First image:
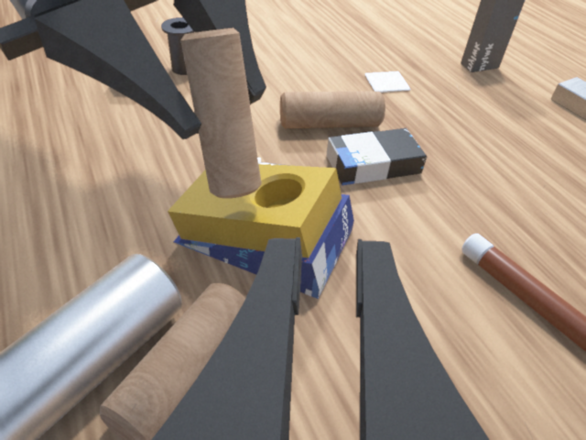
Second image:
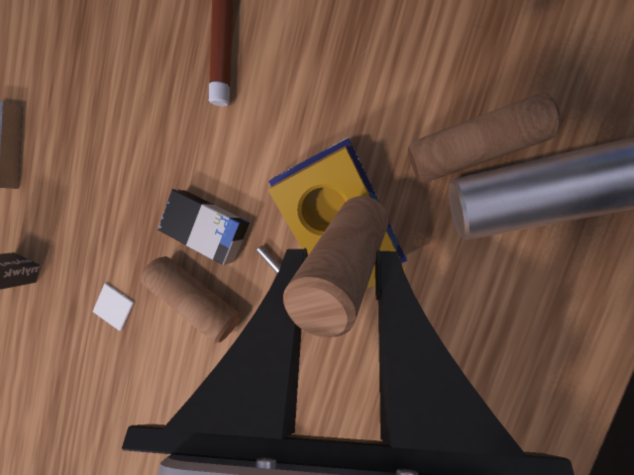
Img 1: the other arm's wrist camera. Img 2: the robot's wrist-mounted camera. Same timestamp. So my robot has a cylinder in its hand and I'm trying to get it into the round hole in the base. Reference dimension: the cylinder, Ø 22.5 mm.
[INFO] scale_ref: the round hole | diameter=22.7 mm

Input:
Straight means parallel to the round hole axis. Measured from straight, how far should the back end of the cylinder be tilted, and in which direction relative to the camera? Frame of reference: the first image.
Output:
15°, toward the camera

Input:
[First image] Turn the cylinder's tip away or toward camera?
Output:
away

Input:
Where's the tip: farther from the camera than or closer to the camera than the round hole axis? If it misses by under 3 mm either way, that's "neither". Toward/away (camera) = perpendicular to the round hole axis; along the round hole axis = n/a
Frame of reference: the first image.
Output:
Closer

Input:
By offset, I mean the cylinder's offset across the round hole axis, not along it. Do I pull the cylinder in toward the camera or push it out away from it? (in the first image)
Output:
Push it out away from the camera, 8 mm.

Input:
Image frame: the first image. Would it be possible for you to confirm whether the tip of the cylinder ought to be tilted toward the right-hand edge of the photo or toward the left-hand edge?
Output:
It ought to be tilted toward the right-hand edge.

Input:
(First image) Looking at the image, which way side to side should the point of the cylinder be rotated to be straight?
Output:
Right

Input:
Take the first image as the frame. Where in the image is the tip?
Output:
[236, 191]

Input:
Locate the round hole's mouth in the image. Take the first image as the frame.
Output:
[277, 189]

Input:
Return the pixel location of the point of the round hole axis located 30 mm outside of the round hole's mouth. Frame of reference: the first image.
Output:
[260, 133]

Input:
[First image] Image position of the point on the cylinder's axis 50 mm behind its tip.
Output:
[215, 71]

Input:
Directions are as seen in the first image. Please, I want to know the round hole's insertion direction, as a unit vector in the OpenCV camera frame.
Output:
[0.22, 0.76, 0.61]

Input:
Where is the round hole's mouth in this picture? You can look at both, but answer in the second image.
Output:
[323, 210]

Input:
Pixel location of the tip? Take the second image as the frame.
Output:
[364, 217]

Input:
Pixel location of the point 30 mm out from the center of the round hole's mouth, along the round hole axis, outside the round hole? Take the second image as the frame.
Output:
[318, 229]

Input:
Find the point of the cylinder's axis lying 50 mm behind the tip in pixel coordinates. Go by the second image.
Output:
[331, 282]

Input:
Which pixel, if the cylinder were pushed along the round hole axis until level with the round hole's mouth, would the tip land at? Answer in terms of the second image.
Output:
[362, 211]

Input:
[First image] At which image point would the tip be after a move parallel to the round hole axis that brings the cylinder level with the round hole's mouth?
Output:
[243, 211]

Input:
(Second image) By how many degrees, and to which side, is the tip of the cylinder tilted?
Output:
15° to the right

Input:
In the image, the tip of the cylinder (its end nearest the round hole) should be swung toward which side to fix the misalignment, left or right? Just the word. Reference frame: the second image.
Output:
left

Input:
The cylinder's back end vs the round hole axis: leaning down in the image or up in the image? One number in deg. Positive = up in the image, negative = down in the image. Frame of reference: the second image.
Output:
-10

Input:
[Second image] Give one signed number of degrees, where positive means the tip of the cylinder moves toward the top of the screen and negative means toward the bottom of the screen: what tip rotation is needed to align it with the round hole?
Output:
-10
